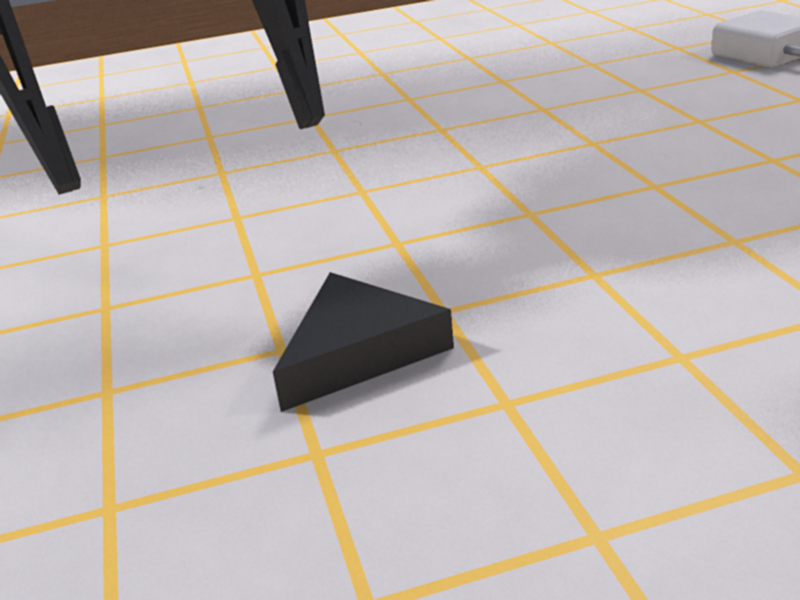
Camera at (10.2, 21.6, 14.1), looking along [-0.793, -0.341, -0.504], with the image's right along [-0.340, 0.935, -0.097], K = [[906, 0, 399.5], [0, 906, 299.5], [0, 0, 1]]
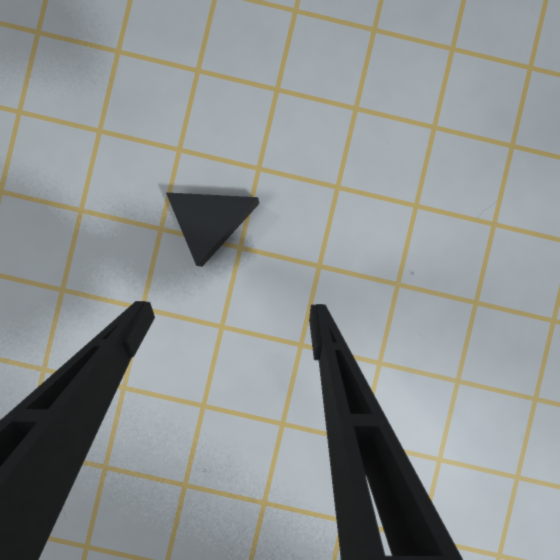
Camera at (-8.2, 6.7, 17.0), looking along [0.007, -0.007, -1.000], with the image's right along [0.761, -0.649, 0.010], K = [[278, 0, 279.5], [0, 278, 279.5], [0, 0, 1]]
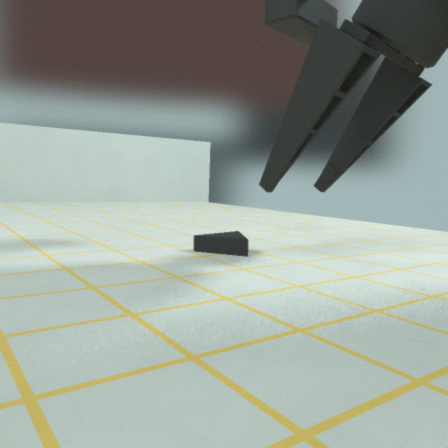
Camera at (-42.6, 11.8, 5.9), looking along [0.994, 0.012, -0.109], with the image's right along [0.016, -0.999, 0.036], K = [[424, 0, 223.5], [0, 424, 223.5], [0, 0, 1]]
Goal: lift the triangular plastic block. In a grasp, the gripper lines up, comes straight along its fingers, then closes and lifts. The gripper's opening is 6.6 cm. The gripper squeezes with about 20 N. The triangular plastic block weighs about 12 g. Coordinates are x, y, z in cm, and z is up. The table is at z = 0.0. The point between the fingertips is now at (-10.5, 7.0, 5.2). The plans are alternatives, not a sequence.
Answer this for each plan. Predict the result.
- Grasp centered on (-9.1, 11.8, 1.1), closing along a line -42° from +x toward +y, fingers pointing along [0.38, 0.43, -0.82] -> It slips out of the fingers as they lift.
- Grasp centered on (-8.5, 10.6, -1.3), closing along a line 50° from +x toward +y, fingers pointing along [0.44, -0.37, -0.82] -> A finger hits the table on the way in.
